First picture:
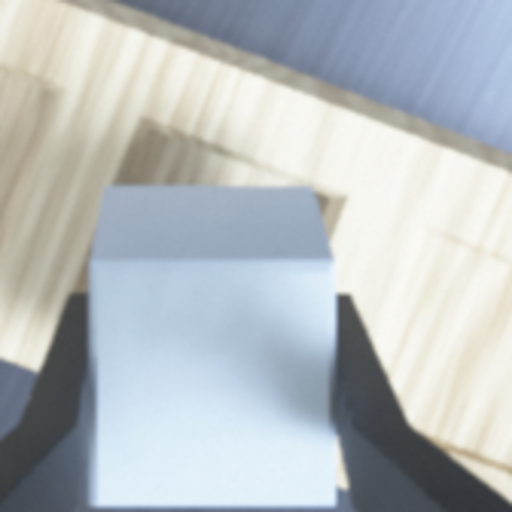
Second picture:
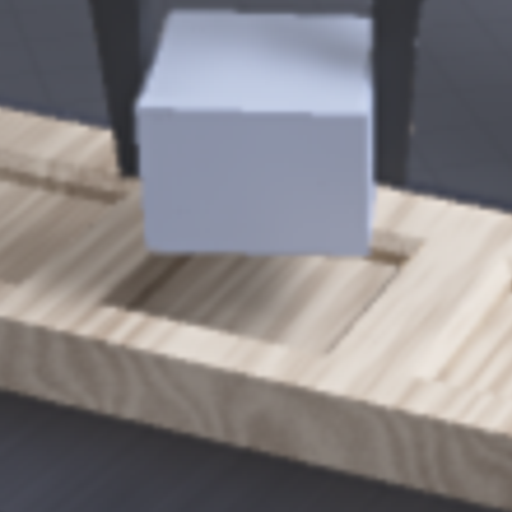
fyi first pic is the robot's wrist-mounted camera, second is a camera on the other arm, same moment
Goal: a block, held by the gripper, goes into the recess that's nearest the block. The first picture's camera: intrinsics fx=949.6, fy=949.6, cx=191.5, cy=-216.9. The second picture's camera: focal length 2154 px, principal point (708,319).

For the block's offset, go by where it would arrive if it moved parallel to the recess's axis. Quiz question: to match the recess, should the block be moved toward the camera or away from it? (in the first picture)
Away from it
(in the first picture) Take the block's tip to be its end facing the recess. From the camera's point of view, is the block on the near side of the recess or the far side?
The near side.
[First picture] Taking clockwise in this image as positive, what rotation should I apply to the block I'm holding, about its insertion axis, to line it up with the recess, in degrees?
+21°
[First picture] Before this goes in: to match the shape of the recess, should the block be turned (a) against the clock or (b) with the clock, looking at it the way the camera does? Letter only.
b
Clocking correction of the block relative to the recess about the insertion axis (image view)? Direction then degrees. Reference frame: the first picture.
CW 21 deg
